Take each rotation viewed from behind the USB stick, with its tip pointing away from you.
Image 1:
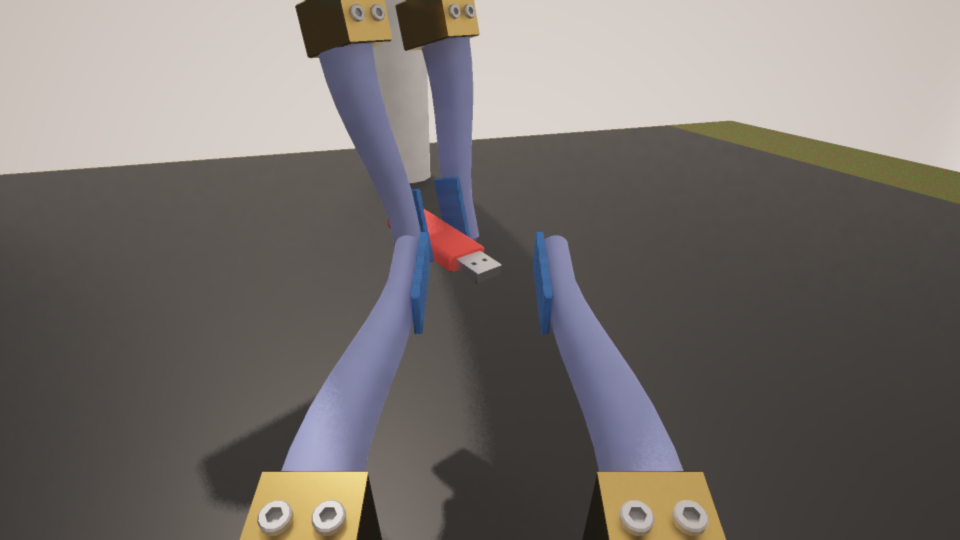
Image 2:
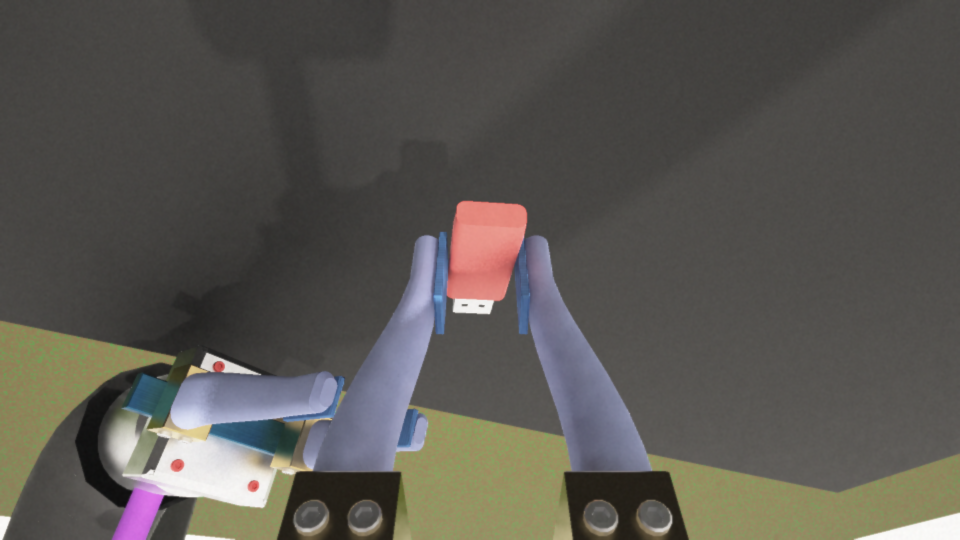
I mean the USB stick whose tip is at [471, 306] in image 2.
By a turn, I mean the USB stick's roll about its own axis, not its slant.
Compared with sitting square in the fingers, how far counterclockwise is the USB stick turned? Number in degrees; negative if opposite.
0

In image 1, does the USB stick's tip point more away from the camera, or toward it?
toward

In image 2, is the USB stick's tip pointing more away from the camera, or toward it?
away
